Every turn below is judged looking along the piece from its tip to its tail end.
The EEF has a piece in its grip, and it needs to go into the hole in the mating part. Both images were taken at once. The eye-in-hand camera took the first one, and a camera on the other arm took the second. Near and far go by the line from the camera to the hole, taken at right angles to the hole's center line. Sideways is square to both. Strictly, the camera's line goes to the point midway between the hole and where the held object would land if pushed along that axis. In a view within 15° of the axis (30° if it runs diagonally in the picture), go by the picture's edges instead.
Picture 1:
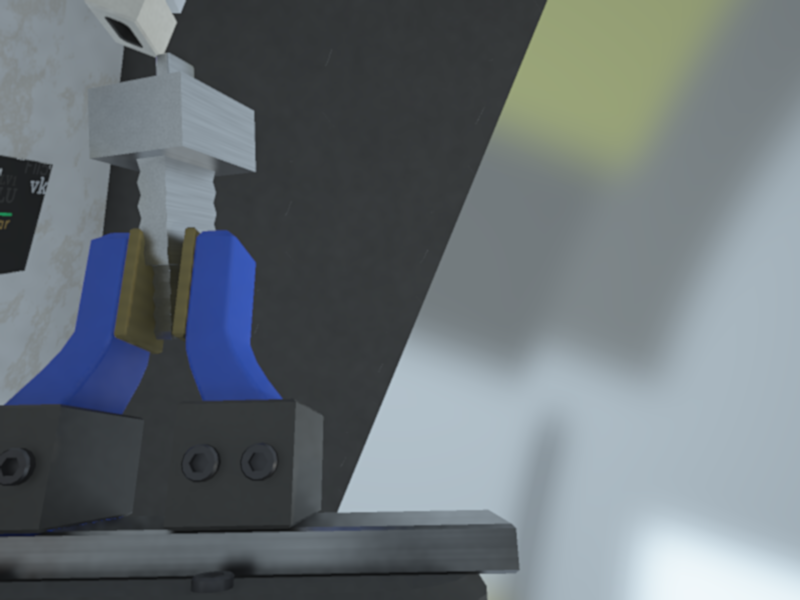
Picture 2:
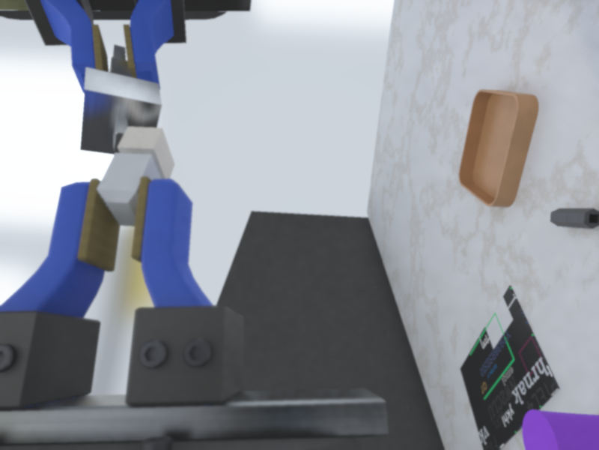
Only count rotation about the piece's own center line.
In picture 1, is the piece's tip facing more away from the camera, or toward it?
Away
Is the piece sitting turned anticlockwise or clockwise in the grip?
Clockwise
